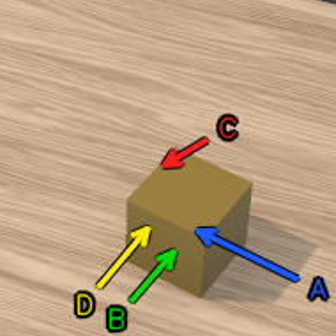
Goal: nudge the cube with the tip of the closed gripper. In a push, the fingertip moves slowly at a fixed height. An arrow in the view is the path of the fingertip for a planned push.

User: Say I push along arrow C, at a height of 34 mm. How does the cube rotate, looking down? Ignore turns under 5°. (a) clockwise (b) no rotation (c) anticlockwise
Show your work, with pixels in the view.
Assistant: The push goes from [205, 140] to [164, 165].
In the view, it goes mostly left.
The center of mass is at [188, 222]. Projected to the push's height, it's at [189, 203].
The push's line passes above the center of mass.
Pushing left, above the center of mass, turns it counterclockwise.
Answer: c
